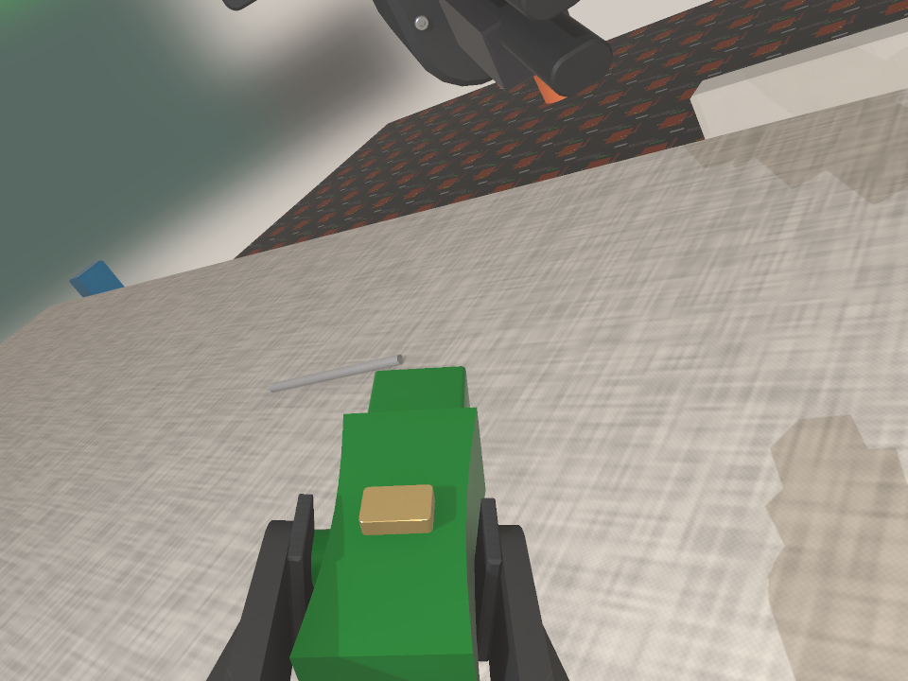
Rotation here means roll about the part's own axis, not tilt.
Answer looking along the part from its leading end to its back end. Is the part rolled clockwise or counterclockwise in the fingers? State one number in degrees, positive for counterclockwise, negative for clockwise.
-9

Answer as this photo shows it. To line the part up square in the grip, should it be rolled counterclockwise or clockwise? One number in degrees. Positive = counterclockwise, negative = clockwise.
-9

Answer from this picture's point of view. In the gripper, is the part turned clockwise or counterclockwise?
counterclockwise
